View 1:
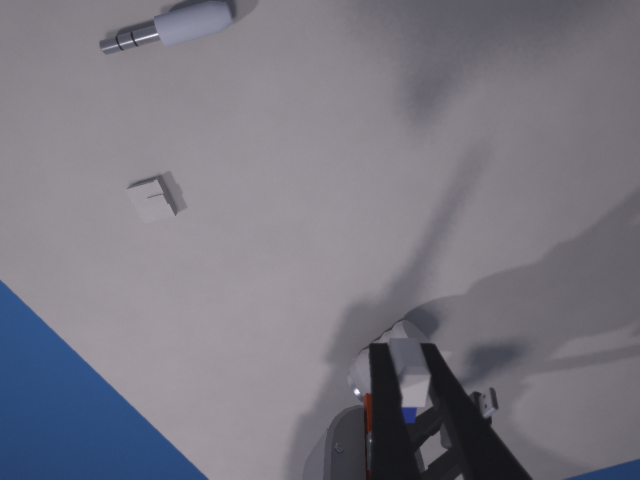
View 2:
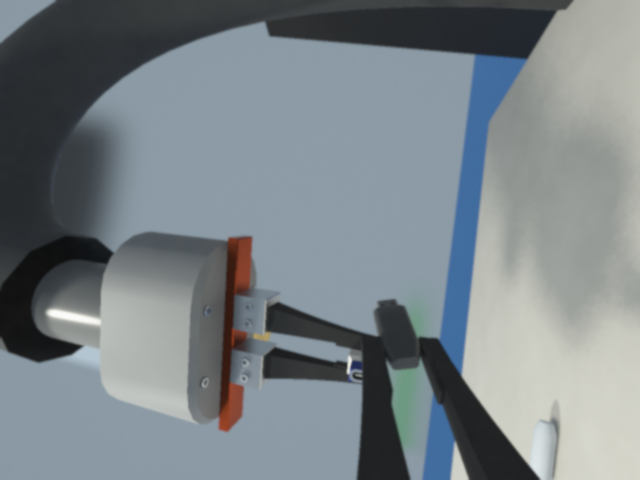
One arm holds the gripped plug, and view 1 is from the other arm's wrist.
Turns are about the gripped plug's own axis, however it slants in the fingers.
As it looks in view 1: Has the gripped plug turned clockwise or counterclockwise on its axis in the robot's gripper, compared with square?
clockwise
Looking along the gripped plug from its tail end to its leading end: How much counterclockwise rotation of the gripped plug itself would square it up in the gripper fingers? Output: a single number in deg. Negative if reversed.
-9.0
